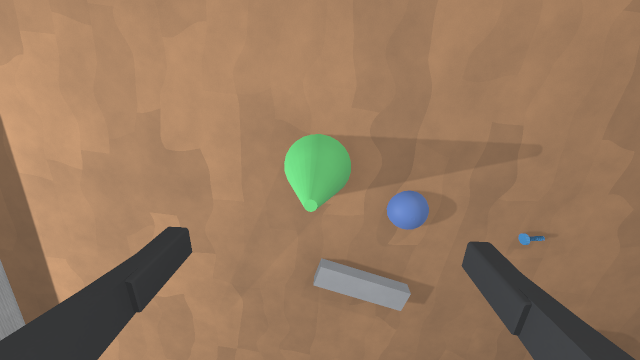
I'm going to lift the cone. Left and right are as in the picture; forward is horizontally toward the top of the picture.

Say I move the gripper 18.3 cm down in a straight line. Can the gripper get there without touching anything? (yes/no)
yes
